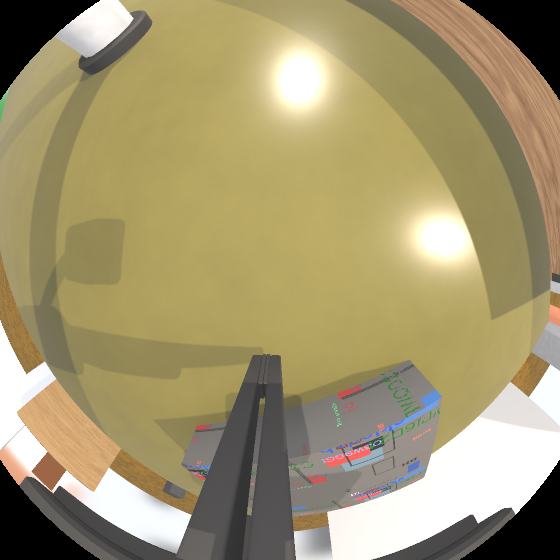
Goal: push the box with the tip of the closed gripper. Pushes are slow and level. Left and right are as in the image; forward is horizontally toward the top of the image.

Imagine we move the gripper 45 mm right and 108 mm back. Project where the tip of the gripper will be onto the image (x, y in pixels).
(322, 453)

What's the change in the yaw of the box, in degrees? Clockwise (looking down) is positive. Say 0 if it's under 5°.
0

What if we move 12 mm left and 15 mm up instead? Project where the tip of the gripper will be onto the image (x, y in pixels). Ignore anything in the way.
(242, 376)

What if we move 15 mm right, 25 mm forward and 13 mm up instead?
(295, 333)
